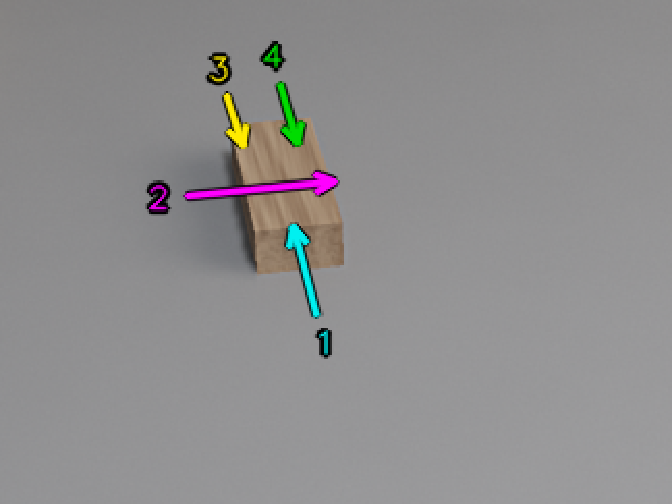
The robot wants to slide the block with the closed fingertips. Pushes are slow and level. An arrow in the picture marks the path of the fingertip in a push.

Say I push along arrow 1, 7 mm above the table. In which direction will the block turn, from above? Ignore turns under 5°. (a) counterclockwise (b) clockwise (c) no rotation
c
